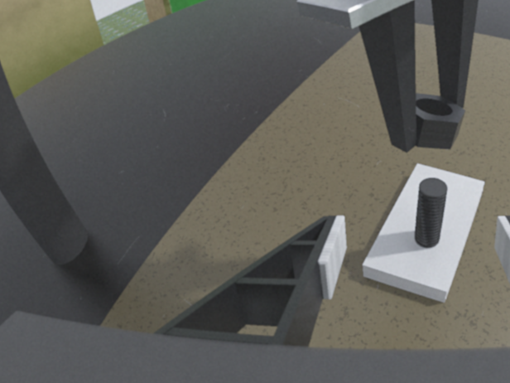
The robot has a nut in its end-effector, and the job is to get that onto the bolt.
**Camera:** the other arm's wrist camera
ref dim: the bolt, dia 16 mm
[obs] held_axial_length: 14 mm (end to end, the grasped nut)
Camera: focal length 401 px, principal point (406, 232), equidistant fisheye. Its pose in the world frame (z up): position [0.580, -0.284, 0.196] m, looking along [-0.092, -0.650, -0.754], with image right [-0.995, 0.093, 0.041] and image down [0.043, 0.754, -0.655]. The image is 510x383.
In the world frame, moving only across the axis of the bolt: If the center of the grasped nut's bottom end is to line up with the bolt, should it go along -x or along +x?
-x

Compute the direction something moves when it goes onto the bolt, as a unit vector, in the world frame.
[0.00, 0.00, -1.00]

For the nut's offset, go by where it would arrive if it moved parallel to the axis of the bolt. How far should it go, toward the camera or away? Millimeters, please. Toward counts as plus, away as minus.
-8.7 mm

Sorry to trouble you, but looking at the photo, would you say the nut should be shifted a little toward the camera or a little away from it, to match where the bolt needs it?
away

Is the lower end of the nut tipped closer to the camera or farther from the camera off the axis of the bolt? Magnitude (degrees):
Closer, 7 degrees

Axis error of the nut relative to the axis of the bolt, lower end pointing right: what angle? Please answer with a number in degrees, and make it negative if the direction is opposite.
-8

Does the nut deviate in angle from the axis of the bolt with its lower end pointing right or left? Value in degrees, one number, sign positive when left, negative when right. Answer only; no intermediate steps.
8

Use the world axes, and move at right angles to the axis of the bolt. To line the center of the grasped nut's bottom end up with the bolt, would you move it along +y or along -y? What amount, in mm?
-y, 7.4 mm

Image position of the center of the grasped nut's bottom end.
(427, 133)

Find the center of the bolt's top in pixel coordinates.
(433, 186)

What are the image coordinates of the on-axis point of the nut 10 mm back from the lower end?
(432, 114)

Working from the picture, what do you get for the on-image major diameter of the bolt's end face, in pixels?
27 px

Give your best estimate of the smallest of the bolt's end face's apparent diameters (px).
18 px

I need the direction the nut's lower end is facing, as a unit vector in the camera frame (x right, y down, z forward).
[-0.19, 0.72, 0.67]

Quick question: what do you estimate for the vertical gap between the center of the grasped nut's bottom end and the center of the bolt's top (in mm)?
39.1 mm

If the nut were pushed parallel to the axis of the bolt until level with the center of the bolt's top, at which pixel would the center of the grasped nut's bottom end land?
(421, 196)
